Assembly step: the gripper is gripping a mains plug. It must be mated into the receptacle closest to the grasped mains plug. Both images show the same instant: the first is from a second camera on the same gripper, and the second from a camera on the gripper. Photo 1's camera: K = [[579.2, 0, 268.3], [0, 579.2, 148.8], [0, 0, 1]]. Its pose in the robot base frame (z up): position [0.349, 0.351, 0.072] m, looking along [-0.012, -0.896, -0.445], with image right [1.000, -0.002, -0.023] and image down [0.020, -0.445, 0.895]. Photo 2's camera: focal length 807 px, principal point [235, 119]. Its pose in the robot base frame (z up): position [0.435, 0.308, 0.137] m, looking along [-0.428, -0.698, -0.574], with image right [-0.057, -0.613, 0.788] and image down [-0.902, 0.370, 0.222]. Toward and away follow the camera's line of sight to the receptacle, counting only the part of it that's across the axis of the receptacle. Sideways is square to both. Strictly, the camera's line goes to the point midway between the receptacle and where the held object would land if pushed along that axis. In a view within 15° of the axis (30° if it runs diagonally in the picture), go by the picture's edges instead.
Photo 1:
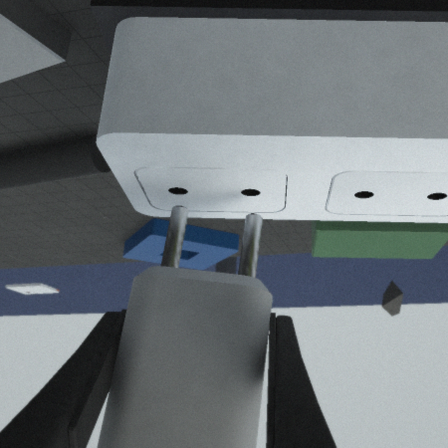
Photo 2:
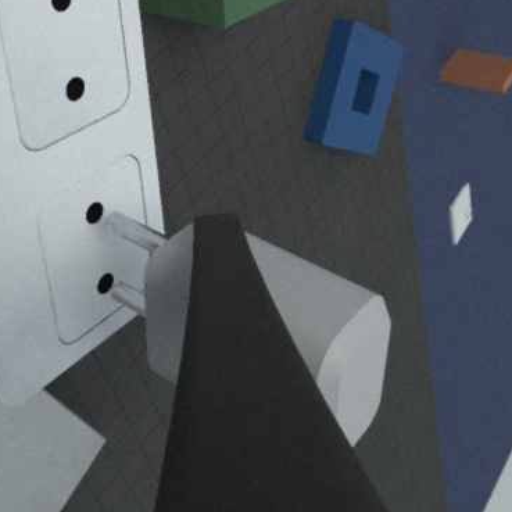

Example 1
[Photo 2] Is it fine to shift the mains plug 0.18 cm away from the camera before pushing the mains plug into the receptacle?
No. Swing the mains plug's rear end 3 degrees up in the image and 4 degrees toward the camera, pivoting on its tip. Then make that move, and slide it straight in.
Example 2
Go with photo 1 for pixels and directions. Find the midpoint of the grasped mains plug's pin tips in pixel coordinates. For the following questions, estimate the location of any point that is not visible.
[217, 211]
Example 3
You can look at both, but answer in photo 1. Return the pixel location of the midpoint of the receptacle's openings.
[214, 191]
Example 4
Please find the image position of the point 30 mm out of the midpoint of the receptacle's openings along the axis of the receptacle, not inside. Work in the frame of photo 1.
[206, 308]
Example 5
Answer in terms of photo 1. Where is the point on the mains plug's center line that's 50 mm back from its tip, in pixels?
[182, 427]
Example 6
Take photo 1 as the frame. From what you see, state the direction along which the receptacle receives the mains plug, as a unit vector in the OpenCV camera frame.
[0.02, -0.90, 0.44]
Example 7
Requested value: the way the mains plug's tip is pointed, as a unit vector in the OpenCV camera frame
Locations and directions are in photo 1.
[0.11, -0.89, 0.44]
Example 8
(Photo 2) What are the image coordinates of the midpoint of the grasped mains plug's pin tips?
[114, 255]
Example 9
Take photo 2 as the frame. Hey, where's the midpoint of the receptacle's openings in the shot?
[100, 249]
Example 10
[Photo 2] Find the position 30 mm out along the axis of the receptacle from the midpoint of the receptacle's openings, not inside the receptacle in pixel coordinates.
[202, 295]
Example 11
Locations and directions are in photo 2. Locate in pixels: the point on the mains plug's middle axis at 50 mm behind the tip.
[305, 360]
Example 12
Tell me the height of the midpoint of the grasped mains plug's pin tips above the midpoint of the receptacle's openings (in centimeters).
0.59 cm
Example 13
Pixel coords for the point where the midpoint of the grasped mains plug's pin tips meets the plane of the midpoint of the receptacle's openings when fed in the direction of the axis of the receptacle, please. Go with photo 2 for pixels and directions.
[95, 246]
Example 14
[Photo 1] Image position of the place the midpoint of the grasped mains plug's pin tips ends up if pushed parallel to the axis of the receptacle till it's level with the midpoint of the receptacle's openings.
[218, 190]
